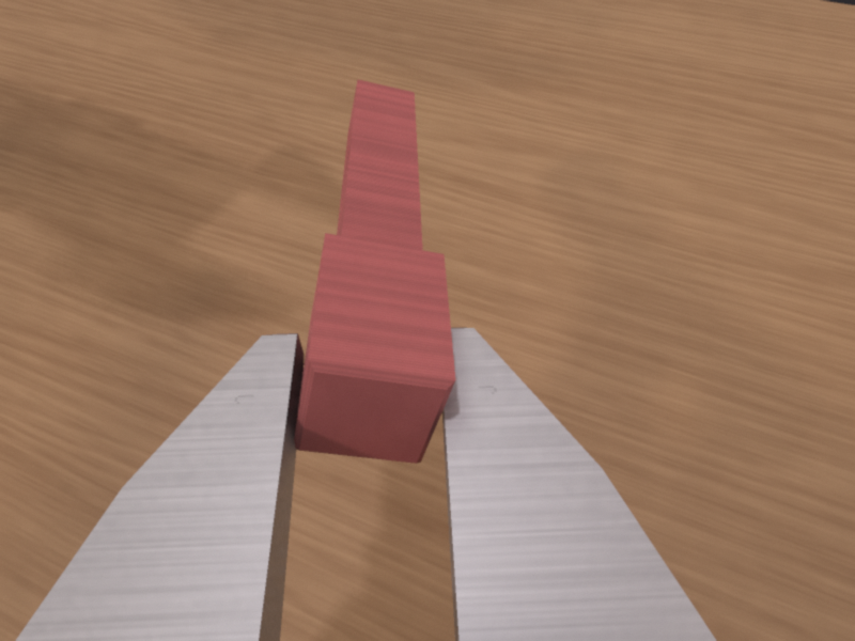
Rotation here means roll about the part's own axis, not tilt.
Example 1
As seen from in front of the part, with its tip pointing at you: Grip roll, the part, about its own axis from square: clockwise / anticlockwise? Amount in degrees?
anticlockwise, 15.0°

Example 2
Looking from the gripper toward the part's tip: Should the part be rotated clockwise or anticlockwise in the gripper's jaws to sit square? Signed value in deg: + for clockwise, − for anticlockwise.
-15.0

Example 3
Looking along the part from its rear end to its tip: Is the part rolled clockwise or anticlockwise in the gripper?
clockwise

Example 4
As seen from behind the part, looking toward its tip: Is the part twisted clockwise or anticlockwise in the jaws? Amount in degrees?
clockwise, 15.0°
